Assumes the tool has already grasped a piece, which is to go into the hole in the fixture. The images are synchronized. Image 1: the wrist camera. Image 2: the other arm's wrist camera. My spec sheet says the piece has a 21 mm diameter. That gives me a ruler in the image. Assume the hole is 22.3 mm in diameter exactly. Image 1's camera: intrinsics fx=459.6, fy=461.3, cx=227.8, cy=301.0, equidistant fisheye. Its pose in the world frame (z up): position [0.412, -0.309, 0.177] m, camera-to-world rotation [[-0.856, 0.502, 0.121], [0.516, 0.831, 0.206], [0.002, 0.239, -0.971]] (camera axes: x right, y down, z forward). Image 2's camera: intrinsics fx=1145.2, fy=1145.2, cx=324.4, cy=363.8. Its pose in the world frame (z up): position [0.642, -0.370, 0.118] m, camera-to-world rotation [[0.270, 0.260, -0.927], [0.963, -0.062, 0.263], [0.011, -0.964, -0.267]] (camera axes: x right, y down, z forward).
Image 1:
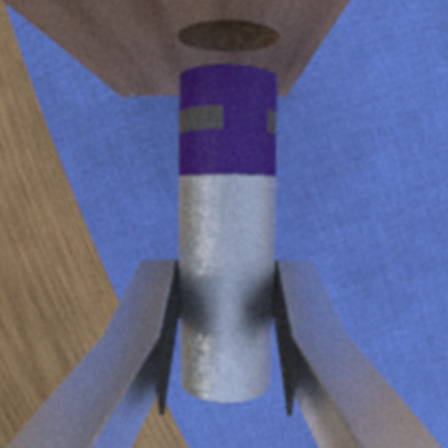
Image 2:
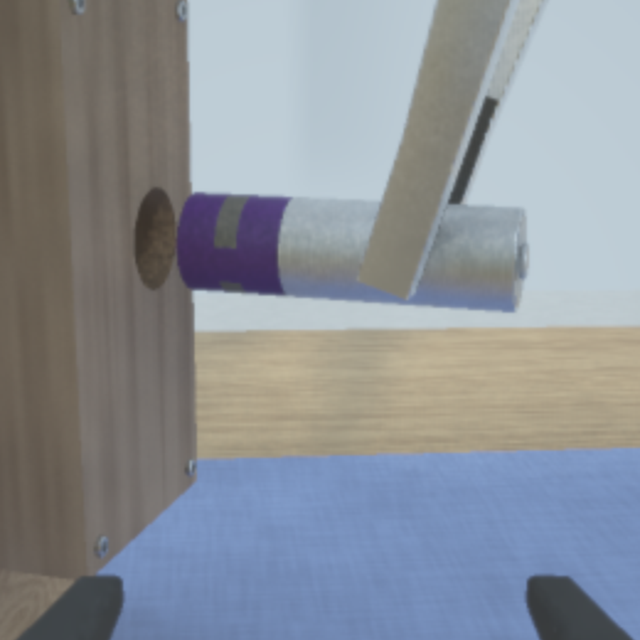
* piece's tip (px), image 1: (228, 75)
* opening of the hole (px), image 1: (228, 37)
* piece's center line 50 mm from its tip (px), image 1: (226, 301)
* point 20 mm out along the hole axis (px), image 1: (227, 124)
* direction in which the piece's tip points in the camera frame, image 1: [0.01, -0.97, -0.24]
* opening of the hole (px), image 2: (155, 239)
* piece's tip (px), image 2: (194, 241)
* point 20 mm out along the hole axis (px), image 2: (242, 244)
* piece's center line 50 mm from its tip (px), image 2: (422, 254)
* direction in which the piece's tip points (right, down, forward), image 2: [-0.96, -0.08, 0.26]
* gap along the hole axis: 9.0 mm
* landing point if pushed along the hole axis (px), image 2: (155, 239)
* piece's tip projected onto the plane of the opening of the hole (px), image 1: (228, 37)
